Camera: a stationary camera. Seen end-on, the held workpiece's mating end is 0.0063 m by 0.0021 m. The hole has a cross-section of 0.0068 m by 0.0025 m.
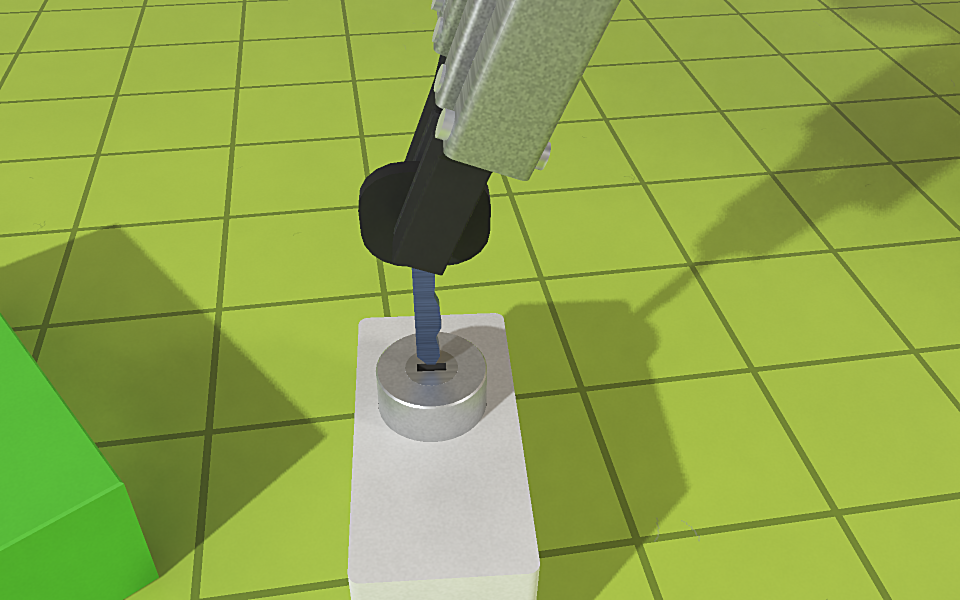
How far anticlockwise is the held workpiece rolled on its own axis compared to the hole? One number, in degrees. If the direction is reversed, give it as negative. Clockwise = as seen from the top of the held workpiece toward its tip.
-1

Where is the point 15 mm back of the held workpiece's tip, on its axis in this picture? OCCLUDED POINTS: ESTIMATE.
[429, 319]

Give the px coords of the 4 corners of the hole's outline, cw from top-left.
[417, 364], [445, 362], [446, 370], [417, 371]

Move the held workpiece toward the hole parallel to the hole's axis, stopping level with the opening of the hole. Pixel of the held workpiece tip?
[431, 367]

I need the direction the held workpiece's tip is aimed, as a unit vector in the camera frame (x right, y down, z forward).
[-0.02, 0.66, 0.76]

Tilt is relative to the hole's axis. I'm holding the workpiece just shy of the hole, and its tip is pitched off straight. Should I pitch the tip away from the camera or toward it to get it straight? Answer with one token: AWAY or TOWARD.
TOWARD

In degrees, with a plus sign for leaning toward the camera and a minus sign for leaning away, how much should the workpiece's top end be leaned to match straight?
-10°

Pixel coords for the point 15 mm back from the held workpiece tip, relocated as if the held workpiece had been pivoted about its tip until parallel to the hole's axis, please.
[429, 311]

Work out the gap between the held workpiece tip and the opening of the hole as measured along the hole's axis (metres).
0.002

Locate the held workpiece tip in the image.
[431, 360]

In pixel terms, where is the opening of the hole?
[431, 367]

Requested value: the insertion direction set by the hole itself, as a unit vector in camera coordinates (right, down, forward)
[-0.02, 0.77, 0.64]

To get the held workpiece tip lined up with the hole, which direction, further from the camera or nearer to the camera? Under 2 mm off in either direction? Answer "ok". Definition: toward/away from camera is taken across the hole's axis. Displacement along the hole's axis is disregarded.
ok

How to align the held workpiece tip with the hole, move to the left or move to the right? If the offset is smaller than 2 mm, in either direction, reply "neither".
neither

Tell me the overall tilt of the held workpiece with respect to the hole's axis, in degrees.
10
